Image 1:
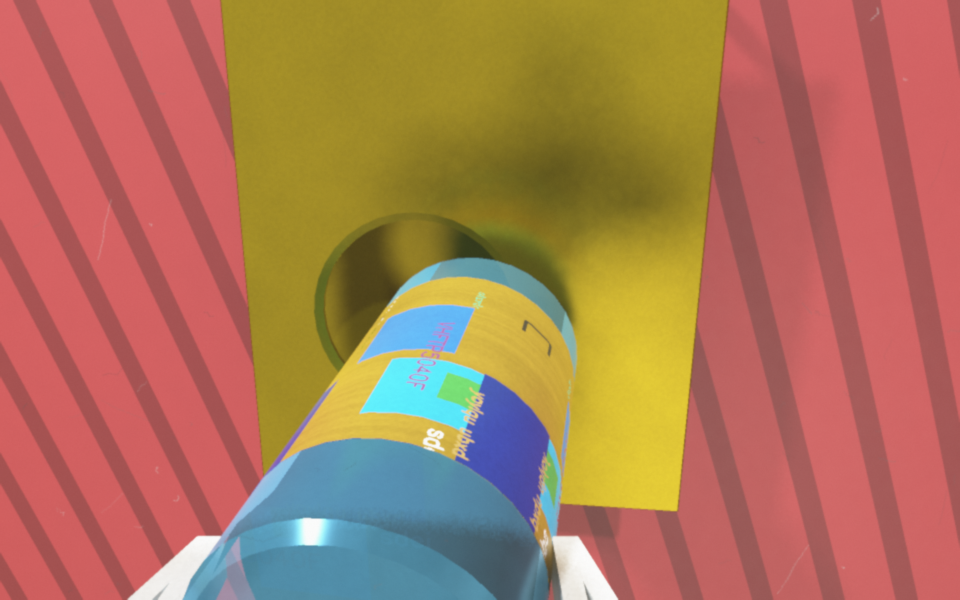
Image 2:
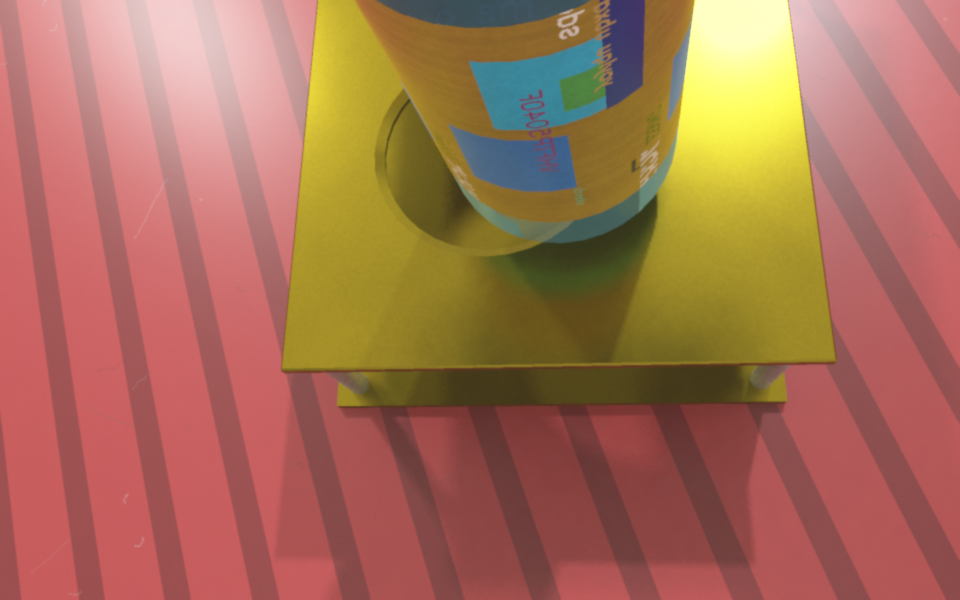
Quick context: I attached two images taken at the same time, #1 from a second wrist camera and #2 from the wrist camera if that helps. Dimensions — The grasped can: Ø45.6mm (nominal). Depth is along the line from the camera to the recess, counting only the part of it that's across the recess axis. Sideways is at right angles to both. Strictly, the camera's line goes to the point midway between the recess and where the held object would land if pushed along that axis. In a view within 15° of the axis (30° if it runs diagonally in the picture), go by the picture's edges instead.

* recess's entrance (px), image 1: (417, 317)
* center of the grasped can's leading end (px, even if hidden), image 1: (478, 348)
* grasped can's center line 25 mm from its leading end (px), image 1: (457, 401)
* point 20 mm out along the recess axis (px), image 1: (400, 346)
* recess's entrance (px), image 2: (489, 146)
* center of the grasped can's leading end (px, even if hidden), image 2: (561, 139)
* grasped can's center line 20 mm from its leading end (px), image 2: (551, 90)
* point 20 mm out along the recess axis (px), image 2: (477, 94)
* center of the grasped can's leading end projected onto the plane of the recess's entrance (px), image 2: (562, 159)
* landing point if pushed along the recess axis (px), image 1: (482, 335)
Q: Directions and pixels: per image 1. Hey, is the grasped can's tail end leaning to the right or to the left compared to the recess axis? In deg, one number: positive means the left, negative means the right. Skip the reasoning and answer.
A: 1
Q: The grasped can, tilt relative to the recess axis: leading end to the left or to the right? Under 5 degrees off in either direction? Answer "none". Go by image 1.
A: none
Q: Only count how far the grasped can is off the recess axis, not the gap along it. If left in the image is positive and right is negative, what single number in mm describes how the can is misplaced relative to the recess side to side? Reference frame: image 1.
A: -16.2 mm
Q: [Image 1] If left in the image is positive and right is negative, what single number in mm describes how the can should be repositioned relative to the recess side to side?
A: +16.2 mm
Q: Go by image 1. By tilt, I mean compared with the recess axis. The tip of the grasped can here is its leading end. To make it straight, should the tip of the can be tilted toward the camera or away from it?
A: The tip should be tilted 6° away from the camera.
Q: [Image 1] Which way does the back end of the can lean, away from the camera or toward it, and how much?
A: Away from the camera, 6 degrees.
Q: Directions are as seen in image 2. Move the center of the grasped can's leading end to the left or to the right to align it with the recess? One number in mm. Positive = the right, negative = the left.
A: -15.2
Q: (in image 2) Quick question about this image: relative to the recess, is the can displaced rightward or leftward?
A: It's displaced rightward.
